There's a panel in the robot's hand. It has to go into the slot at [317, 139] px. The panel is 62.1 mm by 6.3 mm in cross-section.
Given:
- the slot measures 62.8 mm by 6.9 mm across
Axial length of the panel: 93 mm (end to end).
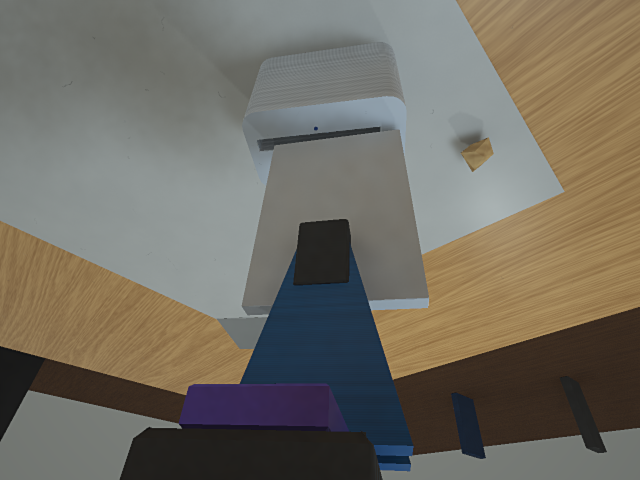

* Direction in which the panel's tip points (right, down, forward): [0.06, -0.77, 0.64]
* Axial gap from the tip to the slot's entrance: 0.003 m

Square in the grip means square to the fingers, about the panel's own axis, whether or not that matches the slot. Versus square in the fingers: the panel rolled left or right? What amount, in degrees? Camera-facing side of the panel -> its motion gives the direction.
0°
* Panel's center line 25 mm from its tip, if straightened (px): [335, 175]
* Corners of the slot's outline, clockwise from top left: [256, 140], [380, 127], [380, 139], [260, 151]
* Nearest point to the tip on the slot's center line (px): [317, 143]
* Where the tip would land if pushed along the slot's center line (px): [335, 139]
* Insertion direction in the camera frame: [0.06, -0.77, 0.64]
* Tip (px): [335, 142]
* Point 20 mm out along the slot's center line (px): [315, 164]
